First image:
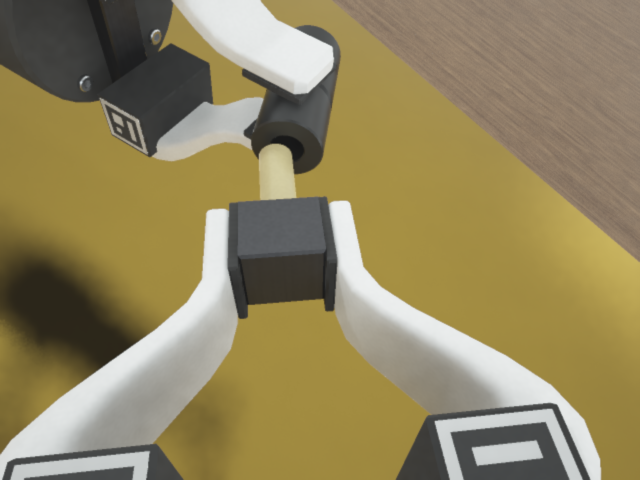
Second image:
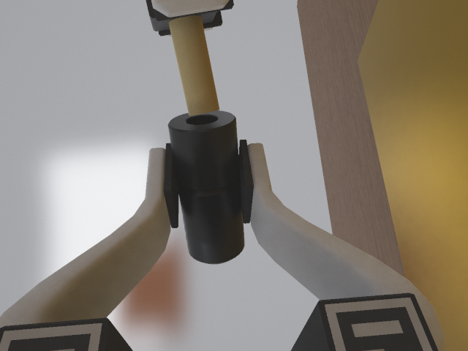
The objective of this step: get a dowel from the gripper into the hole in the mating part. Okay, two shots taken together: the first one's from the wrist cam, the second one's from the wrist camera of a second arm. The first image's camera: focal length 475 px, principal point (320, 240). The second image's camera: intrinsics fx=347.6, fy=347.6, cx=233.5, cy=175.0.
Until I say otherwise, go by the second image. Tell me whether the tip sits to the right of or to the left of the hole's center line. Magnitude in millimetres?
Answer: Right, 0.8 mm

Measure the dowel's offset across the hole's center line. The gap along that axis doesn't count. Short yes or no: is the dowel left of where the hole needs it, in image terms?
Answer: No

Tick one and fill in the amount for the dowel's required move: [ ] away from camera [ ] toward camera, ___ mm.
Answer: Away from camera, 2.3 mm

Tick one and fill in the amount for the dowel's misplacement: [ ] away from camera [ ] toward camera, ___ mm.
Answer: Toward camera, 2.3 mm

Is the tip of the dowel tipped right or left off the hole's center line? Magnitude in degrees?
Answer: Right, 6°

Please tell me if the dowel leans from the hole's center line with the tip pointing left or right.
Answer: Right

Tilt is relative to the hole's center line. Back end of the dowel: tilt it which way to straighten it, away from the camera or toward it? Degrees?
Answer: Toward the camera, 13°

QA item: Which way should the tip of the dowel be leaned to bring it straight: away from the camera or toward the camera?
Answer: The tip should be leaned 13° away from the camera.
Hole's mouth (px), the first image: (286, 149)
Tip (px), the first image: (275, 157)
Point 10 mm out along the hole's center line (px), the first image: (279, 179)
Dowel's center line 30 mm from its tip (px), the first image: (282, 255)
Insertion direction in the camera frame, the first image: [0.13, -0.80, 0.59]
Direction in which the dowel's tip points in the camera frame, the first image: [-0.11, -0.75, 0.65]
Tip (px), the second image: (204, 112)
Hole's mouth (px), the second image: (201, 119)
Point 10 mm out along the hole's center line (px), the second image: (197, 80)
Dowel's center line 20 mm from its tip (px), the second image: (186, 28)
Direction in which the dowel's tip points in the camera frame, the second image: [0.19, 0.95, 0.24]
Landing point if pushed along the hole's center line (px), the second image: (205, 121)
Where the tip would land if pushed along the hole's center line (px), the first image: (277, 150)

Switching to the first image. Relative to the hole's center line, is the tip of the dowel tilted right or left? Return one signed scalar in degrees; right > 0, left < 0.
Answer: -12
